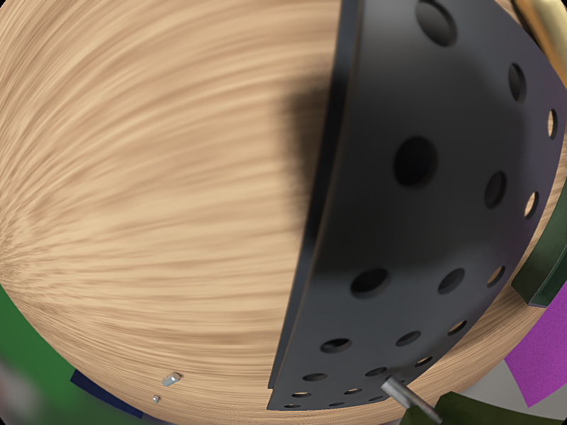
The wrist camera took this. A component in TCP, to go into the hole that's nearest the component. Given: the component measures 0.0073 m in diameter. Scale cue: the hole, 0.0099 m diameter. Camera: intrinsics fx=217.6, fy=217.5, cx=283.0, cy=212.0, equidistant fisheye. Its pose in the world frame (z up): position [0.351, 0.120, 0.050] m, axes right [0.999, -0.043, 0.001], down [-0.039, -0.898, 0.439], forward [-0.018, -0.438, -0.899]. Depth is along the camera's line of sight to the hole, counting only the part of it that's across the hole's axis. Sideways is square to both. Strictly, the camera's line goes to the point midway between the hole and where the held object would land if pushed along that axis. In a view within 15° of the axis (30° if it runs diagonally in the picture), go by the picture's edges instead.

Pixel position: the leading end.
(384, 379)
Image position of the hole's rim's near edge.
(375, 368)
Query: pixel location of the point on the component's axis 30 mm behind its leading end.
(433, 419)
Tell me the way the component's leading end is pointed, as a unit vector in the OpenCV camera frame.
[-0.54, -0.37, 0.76]
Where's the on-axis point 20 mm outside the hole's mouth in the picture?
(386, 413)
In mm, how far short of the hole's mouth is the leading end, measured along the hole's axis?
4.6 mm
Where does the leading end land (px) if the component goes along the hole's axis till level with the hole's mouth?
(382, 370)
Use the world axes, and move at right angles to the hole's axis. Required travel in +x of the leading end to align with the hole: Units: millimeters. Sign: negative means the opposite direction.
-2.7
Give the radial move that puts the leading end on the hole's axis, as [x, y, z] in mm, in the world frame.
[-2.7, -0.4, 0.0]
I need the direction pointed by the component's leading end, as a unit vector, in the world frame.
[-0.53, 0.02, -0.84]
